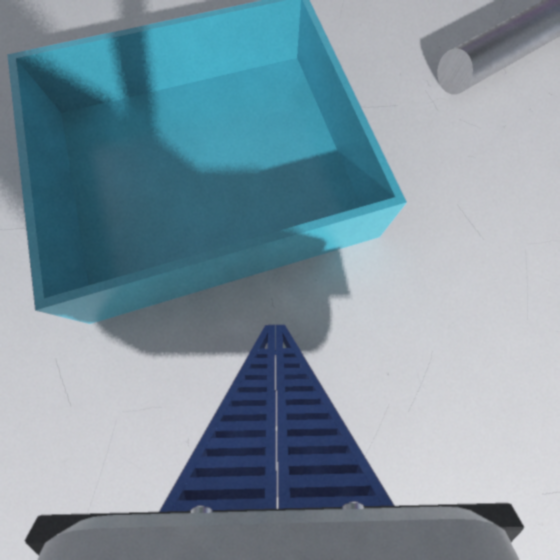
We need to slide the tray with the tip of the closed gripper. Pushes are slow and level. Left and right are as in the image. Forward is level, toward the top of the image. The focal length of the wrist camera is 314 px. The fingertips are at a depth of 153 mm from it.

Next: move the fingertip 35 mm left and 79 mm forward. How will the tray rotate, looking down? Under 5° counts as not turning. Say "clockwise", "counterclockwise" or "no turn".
no turn
